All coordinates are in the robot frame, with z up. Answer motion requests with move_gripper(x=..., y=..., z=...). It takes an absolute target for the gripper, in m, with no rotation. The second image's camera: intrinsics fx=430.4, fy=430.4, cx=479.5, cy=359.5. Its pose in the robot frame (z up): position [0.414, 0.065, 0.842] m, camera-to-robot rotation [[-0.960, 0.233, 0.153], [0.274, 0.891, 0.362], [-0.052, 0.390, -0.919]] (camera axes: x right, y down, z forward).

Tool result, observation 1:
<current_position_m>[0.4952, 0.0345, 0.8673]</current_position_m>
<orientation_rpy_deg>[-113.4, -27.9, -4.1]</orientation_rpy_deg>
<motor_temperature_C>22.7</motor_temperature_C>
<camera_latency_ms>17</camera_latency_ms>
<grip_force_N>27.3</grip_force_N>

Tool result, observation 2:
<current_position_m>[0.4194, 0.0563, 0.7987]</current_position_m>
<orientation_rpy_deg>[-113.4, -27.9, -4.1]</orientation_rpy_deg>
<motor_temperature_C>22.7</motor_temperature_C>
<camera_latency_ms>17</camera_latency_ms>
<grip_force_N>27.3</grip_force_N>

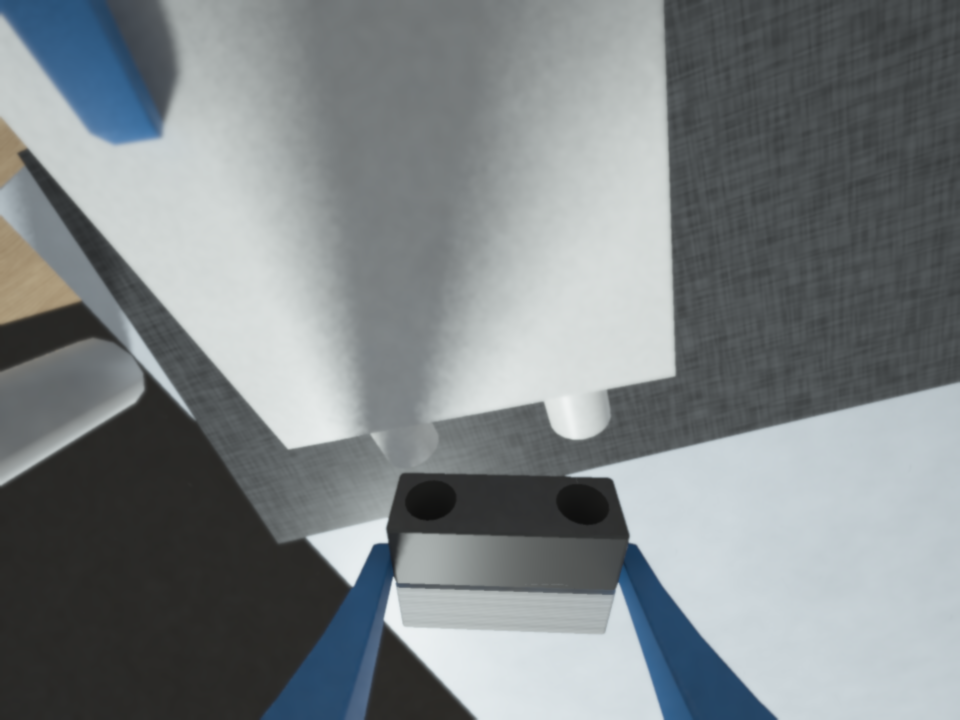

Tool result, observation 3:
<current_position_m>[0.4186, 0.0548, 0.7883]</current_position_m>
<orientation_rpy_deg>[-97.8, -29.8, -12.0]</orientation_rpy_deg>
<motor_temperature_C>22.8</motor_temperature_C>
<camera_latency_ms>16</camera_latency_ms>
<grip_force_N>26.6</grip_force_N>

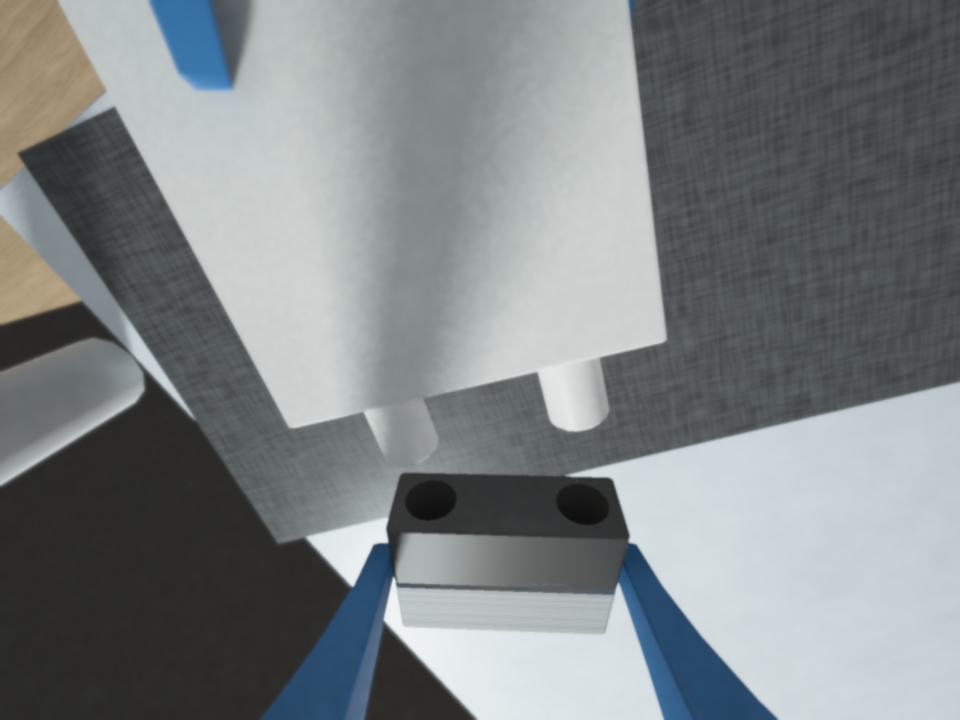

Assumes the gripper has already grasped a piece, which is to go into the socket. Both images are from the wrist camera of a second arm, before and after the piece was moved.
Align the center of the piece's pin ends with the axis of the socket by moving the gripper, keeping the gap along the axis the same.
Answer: move_gripper(x=0.4164, y=0.0553, z=0.7871)
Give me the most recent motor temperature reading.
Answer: 22.8 C
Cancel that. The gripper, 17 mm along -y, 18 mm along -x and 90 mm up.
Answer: move_gripper(x=0.4006, y=0.0378, z=0.8783)
